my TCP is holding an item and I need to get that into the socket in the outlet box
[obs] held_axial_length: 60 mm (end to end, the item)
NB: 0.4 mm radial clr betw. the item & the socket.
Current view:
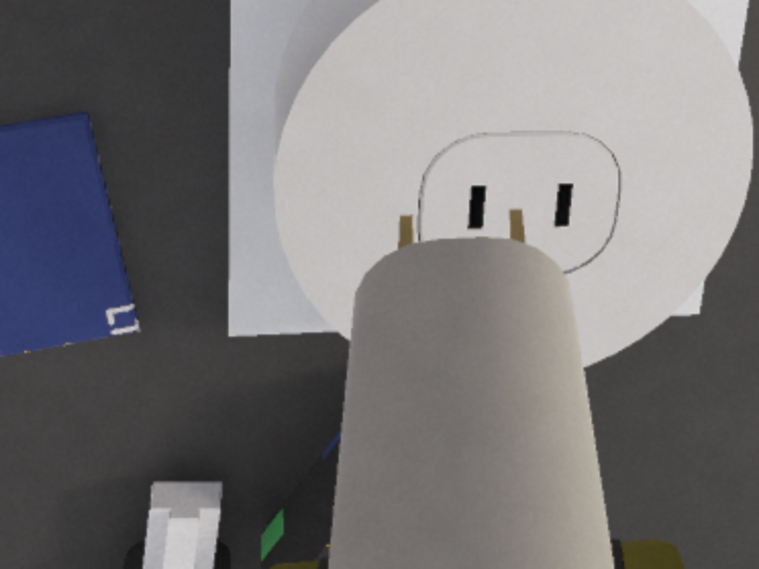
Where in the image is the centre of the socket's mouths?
(520, 206)
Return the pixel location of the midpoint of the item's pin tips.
(462, 232)
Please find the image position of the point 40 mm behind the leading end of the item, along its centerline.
(470, 519)
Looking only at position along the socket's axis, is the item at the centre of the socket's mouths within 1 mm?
no
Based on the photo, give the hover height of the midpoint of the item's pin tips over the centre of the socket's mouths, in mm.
25.4 mm
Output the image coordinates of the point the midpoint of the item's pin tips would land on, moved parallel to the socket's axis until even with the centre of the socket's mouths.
(433, 134)
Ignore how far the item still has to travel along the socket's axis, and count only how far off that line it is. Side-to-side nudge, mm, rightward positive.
8.2 mm
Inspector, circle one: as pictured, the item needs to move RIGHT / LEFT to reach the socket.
Right
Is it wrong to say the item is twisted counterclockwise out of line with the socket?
No
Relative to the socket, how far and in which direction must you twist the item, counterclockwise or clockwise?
Twist it 7° clockwise.
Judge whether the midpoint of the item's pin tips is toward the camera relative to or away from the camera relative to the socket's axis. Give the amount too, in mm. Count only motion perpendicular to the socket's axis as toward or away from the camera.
toward, 15.6 mm
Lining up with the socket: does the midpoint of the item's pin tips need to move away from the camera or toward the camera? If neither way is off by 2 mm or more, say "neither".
away
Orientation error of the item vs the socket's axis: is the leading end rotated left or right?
right
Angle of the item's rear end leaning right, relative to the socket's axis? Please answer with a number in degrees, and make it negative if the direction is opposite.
-9
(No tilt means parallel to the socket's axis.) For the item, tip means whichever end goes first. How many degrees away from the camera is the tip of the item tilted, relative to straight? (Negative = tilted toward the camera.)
-4°
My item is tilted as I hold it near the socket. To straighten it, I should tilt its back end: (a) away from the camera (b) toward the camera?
b
